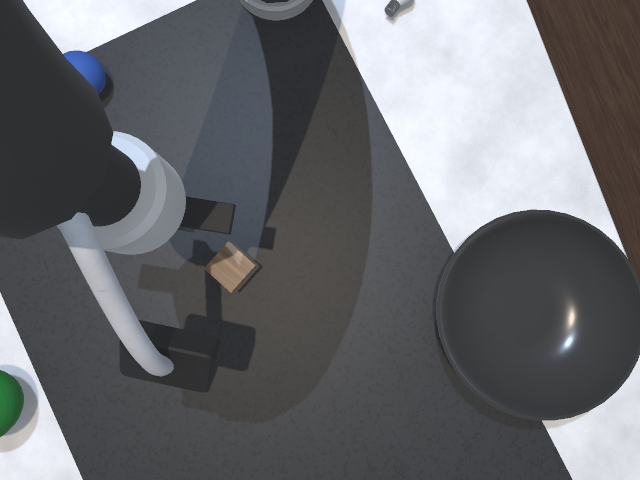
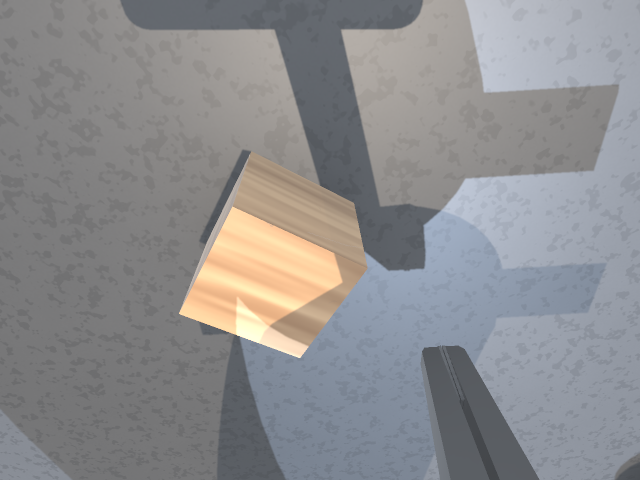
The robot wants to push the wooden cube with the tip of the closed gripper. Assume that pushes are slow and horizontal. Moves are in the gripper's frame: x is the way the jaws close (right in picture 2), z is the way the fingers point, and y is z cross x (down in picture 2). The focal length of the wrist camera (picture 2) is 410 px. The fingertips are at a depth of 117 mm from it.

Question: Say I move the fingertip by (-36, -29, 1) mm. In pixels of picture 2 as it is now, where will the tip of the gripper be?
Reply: (308, 278)

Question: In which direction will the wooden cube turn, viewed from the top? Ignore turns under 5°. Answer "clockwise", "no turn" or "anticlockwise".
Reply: anticlockwise
